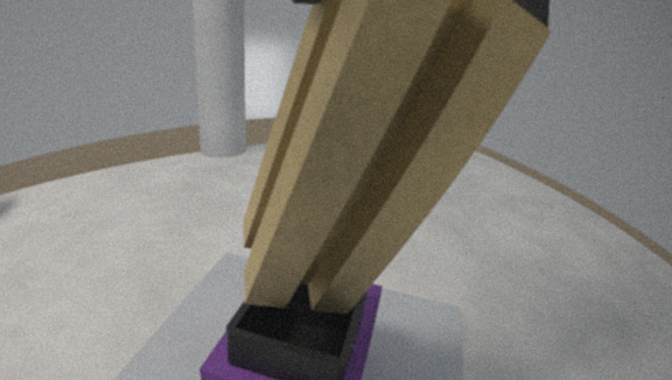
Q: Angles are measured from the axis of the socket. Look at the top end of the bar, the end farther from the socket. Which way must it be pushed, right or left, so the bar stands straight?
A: Left
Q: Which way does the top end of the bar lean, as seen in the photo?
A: Right
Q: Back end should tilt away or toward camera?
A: away
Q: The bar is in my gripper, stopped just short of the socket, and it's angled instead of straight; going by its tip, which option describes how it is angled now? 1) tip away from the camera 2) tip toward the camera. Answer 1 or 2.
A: 1
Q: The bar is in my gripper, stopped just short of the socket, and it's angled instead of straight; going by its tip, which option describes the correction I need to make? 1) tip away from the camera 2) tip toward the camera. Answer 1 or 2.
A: 2
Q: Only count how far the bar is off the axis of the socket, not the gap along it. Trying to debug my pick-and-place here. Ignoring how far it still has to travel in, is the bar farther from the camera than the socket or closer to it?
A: Farther
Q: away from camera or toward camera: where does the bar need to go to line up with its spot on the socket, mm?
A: toward camera, 4.5 mm
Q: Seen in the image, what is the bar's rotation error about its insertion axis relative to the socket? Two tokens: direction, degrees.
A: anticlockwise 27
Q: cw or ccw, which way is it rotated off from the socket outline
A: ccw
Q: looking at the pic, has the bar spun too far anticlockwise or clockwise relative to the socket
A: anticlockwise
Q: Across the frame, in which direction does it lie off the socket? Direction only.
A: left
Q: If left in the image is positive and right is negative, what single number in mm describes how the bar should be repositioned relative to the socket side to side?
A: -3.6 mm
